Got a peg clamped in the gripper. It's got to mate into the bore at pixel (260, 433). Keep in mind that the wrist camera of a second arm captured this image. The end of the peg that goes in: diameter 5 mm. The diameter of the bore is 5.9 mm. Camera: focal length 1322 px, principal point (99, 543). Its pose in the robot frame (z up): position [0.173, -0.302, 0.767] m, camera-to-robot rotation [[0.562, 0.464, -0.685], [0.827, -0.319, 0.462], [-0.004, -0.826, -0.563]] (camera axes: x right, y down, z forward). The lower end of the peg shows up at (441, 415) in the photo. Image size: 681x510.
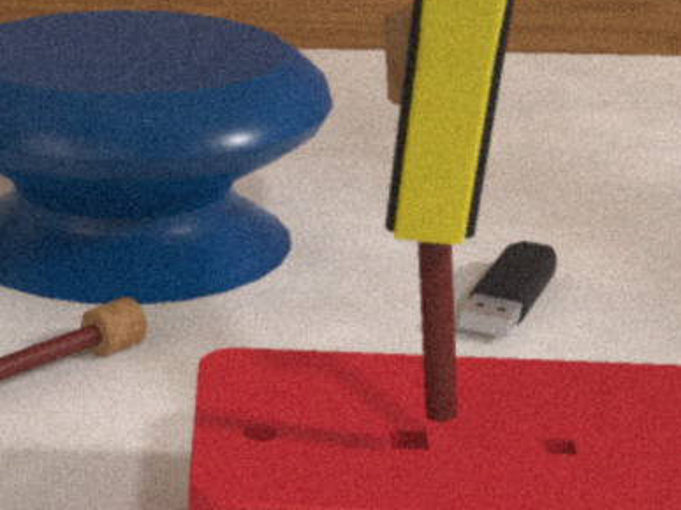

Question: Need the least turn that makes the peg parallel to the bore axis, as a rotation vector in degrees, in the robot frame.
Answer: [-5, 9, 0]

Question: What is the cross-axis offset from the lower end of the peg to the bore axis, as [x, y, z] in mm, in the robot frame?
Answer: [-21.3, -19.9, 0.0]

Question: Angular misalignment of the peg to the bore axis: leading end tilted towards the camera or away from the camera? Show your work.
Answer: Leading end at (441, 415)
20 mm back along its center line: (437, 298)
If it were straight, that would be at (460, 300)
The difference has a component of 2.3 px away from the camera
At about 2.6 px/mm, that's 2.3 / 2.6 = 0.9 mm
Its tail end leans asin(0.9 / 20) = 3° that way, so its leading end points towards the camera
Answer: Towards

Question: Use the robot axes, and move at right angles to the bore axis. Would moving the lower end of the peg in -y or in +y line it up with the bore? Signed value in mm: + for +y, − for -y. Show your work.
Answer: Move right ≈ -29.1 mm, along [0.72, 0.69, 0.00]
Move away from the camera ≈ 0.4 mm, along [-0.69, 0.72, 0.00]
y: -29.1 × 0.69 + 0.4 × 0.72 = -19.8 mm
Answer: -19.8

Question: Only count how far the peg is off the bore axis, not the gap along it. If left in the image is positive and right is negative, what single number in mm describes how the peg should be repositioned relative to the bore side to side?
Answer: +29.1 mm

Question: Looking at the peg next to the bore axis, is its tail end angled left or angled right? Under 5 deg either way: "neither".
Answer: Left

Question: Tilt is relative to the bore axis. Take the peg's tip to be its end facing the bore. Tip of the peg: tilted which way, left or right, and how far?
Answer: 10° to the right

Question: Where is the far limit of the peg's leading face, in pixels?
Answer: (441, 408)

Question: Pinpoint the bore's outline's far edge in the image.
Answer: (262, 424)

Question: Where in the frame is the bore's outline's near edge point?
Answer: (258, 441)

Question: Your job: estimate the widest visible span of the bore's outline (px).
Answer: 35

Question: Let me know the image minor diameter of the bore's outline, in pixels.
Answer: 17

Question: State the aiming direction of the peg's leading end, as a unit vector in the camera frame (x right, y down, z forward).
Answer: [0.16, 0.86, 0.49]

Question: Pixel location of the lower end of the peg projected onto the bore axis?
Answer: (262, 396)

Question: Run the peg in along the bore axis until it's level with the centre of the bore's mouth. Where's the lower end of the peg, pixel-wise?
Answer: (435, 451)
